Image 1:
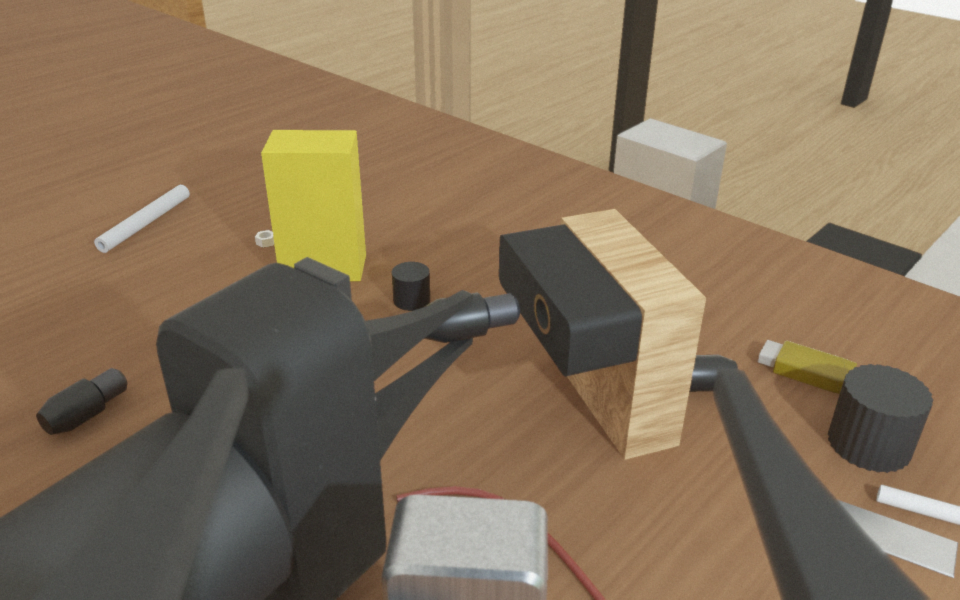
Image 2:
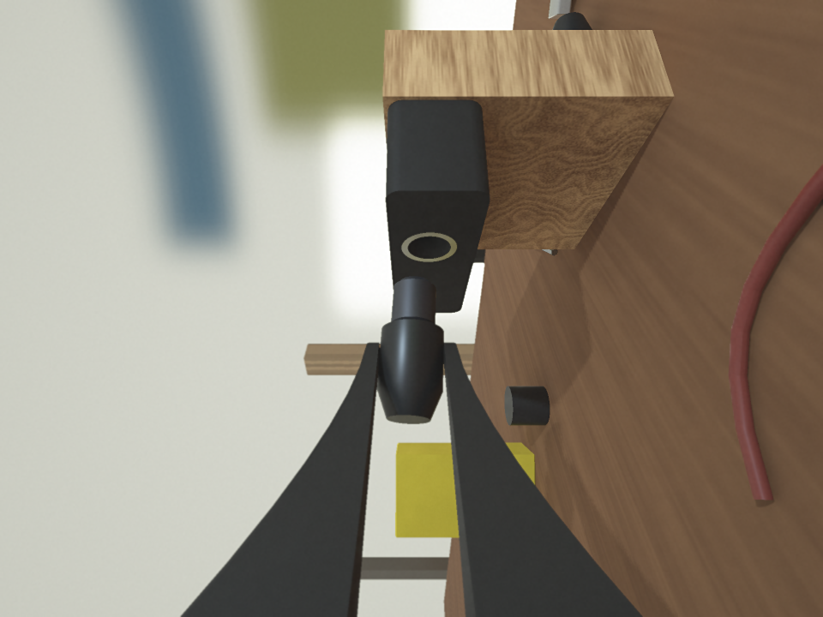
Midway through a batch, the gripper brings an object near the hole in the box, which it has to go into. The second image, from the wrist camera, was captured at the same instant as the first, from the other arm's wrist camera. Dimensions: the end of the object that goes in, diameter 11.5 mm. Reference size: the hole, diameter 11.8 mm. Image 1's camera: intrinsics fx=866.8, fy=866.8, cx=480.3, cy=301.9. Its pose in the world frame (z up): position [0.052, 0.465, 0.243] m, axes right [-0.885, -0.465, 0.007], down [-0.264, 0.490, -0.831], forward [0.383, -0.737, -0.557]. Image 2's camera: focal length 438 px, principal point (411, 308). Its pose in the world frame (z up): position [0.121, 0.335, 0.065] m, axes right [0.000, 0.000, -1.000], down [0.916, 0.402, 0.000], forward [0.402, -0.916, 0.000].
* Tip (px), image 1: (515, 308)
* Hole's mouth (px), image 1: (542, 314)
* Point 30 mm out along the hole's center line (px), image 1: (465, 329)
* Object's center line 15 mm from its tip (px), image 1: (477, 314)
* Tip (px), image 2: (415, 283)
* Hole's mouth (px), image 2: (429, 247)
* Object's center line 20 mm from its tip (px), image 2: (411, 354)
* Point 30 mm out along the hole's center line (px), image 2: (431, 352)
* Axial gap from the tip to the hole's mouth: 10.1 mm
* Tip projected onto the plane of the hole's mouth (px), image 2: (414, 251)
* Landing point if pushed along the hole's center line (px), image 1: (540, 303)
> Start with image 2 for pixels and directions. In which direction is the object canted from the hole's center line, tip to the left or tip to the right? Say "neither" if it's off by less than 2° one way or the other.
Right
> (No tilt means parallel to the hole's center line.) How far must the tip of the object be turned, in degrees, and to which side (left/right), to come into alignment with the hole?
2.6 degrees, left
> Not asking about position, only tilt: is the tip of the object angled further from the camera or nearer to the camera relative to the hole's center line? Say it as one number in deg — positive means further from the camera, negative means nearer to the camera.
+1.8
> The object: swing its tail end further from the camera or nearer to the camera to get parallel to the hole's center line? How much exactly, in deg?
1.8° further
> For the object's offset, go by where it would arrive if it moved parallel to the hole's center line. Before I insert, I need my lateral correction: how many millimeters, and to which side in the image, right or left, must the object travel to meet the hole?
3.9 mm, right
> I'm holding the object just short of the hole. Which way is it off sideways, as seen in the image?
Left.
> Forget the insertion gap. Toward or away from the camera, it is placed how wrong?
Too far away from the camera
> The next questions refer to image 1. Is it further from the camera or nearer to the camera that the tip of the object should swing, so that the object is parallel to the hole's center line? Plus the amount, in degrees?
3.0° nearer
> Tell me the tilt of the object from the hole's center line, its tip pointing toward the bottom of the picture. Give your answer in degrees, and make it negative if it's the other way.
+1.1
